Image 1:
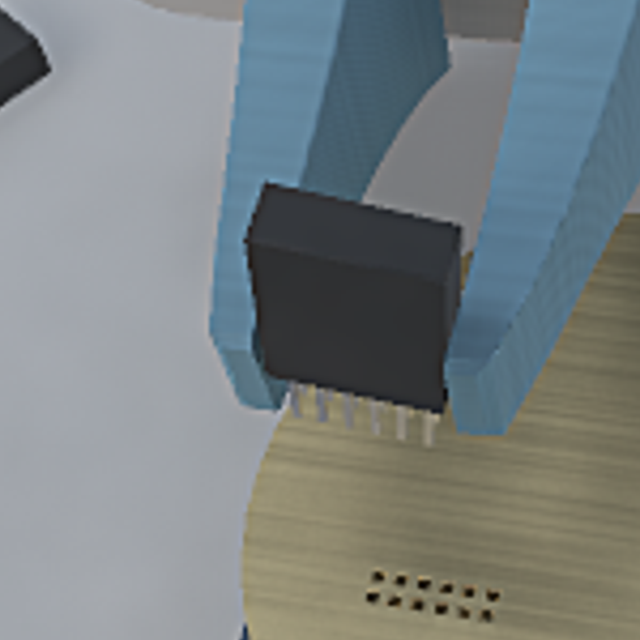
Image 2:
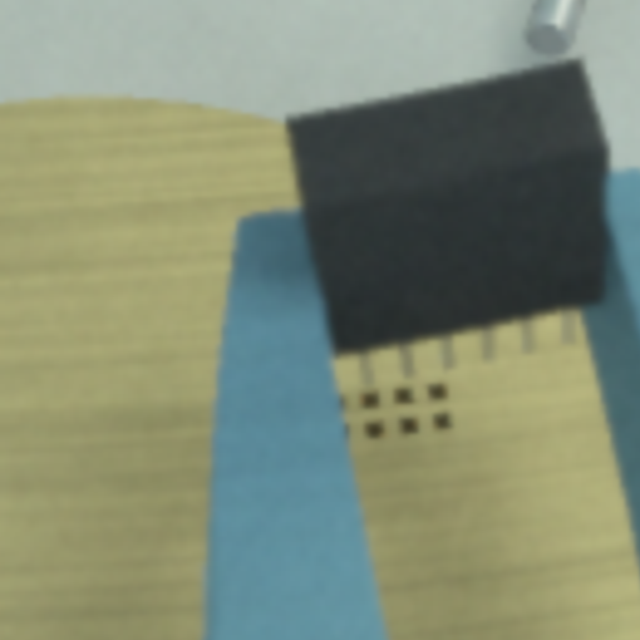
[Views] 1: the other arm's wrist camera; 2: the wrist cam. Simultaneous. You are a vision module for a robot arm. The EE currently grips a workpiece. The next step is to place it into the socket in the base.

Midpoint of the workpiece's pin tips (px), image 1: x=366, y=417
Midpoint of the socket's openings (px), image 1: x=432, y=595
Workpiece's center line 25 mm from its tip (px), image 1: x=354, y=237
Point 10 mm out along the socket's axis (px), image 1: x=417, y=546
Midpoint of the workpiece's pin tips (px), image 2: x=464, y=343
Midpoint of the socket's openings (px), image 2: x=355, y=416
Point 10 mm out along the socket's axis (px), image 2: x=365, y=357
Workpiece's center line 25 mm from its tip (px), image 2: x=445, y=140
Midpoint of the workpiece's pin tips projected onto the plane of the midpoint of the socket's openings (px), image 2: x=428, y=478
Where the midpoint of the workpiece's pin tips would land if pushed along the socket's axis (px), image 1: x=405, y=542
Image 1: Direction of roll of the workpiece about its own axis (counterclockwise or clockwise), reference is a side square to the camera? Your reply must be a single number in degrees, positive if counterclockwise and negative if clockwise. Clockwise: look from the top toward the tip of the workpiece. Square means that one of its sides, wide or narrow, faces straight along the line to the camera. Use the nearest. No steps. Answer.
-17
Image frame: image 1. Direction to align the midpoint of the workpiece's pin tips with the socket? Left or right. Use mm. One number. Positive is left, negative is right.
-1.1
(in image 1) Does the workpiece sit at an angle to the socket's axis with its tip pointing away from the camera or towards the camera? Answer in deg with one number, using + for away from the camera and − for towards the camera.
5
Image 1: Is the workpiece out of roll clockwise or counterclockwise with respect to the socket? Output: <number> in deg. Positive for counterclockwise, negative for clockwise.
1
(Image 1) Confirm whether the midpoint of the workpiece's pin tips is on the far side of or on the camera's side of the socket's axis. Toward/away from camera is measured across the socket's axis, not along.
Far side
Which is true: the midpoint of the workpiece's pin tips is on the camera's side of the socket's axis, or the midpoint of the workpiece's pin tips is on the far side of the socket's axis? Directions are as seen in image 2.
Camera's side
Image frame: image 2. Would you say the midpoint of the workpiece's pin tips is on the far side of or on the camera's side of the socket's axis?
Camera's side
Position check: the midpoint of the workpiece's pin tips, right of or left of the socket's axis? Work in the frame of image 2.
Right
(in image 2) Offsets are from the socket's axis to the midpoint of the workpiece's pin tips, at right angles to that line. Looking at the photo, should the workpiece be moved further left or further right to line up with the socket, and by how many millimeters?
Further left, 6.2 mm
